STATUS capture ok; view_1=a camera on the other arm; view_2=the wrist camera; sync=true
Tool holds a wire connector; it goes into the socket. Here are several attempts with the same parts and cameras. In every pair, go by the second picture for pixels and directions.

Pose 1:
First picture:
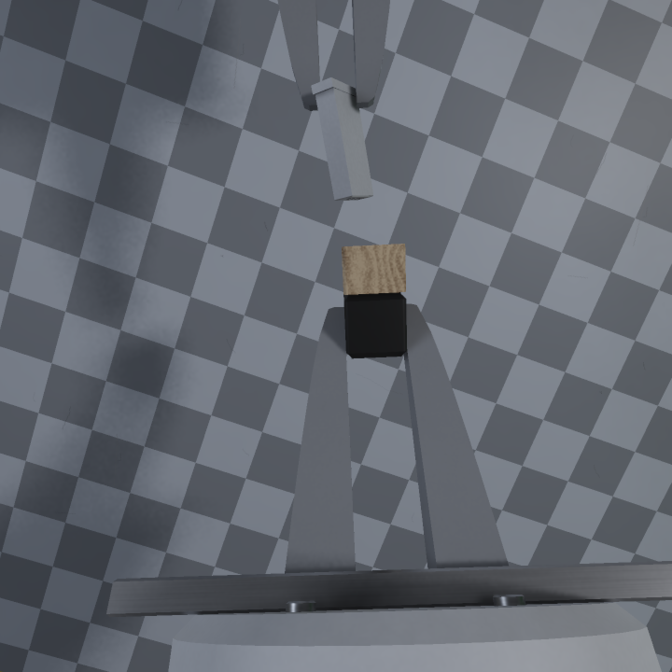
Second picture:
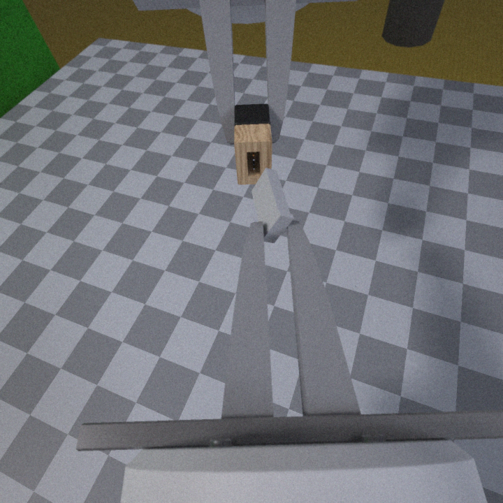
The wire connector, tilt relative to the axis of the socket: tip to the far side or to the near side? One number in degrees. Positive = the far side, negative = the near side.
1
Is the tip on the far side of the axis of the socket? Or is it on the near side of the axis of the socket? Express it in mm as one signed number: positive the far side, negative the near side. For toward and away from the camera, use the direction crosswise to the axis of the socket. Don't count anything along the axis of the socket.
-1.7
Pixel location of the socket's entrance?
(253, 164)

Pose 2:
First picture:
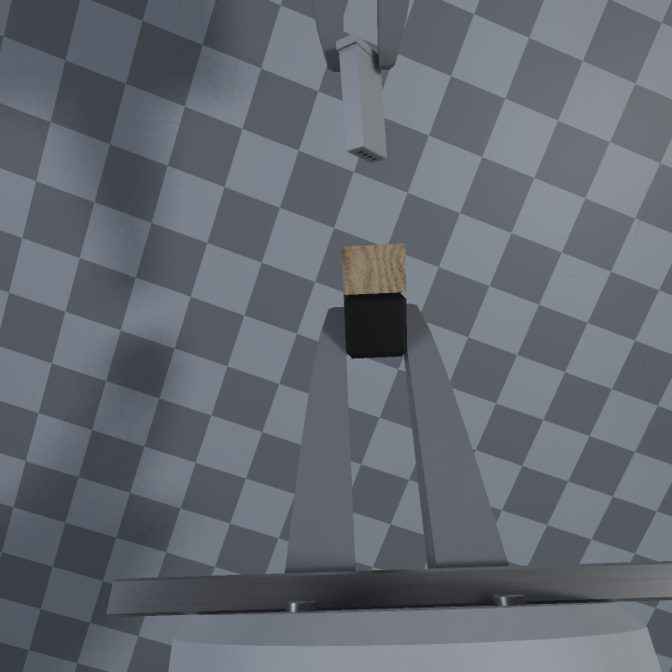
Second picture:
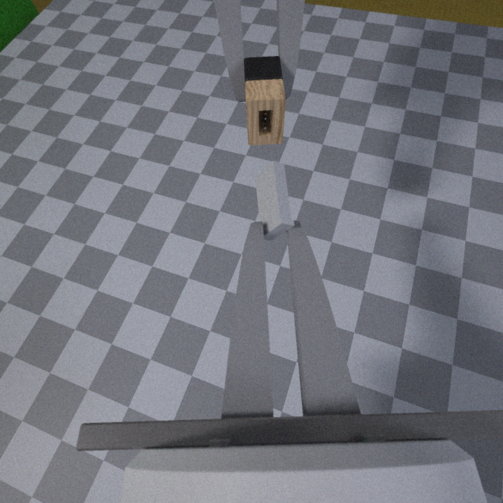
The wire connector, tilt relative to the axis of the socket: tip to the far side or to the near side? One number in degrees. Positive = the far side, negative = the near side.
-6
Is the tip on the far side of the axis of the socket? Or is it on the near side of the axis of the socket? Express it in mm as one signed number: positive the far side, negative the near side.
2.2
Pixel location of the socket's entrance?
(265, 123)

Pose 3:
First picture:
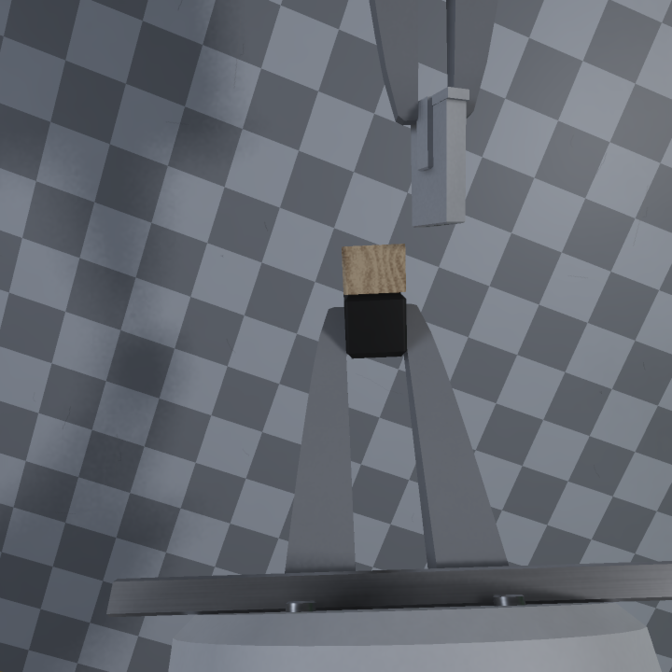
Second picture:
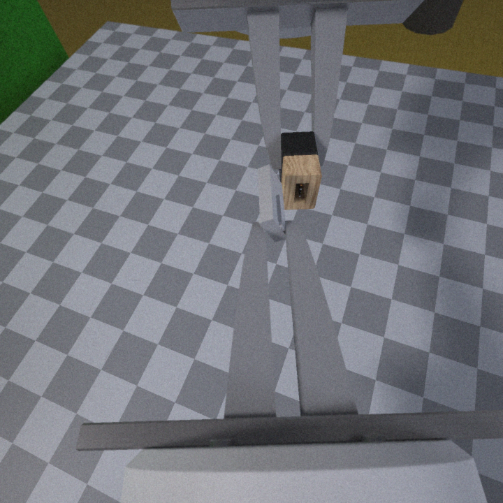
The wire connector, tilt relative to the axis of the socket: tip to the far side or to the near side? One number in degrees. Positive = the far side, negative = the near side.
0
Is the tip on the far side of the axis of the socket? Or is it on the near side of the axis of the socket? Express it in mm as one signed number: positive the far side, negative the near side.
-17.8
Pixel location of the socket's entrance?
(300, 193)

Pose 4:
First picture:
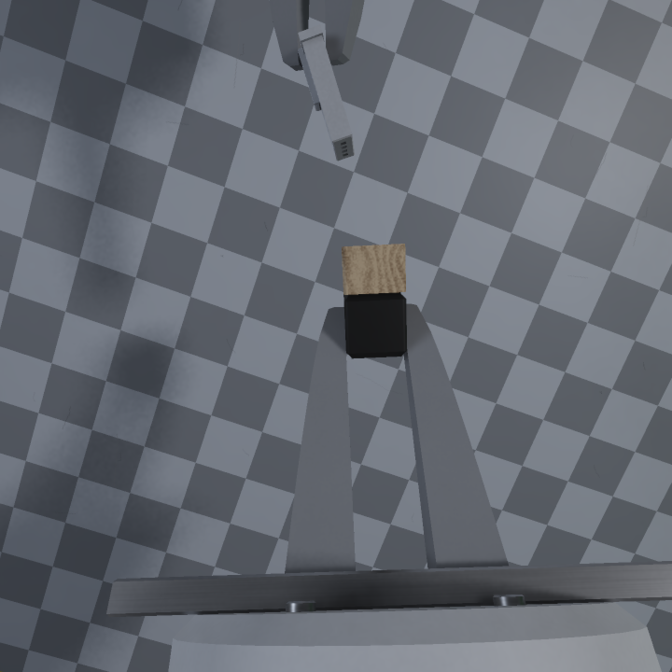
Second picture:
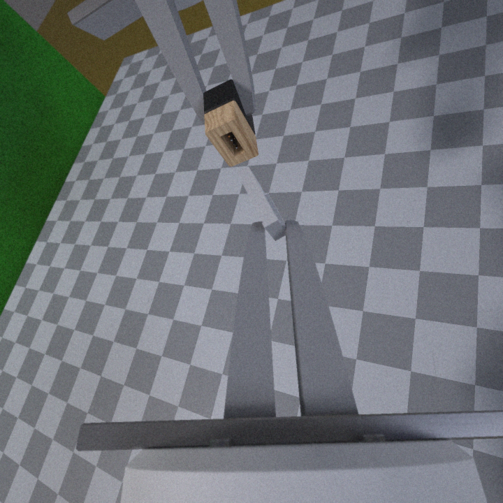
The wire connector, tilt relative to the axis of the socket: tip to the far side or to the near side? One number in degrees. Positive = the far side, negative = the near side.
-4
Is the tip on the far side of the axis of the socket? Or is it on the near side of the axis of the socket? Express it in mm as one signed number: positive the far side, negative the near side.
-4.5
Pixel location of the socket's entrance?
(233, 144)

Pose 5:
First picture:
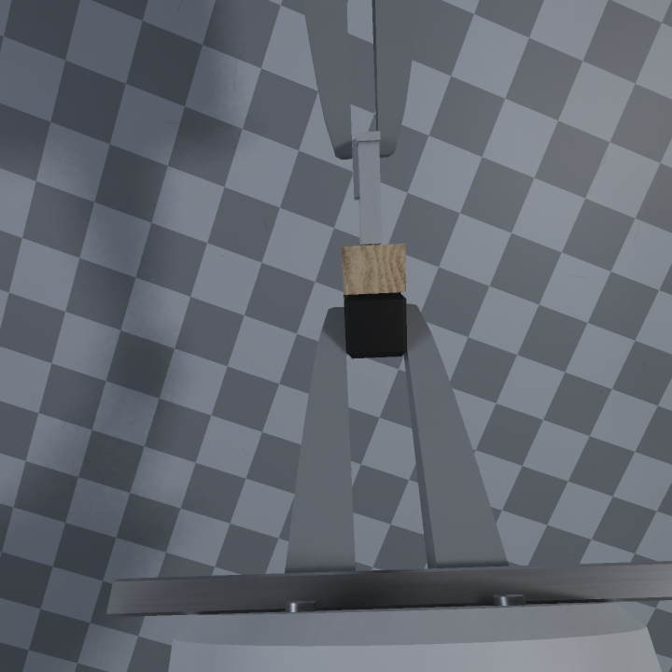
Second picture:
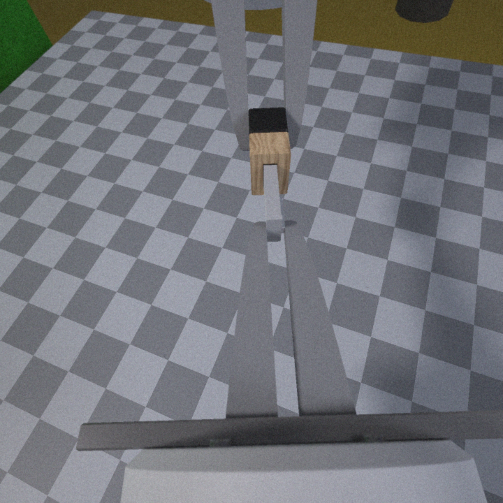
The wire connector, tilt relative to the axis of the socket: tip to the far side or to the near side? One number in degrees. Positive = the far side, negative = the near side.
0
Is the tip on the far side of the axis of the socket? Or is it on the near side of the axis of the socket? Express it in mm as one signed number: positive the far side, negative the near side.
0.0
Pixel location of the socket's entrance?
(269, 175)
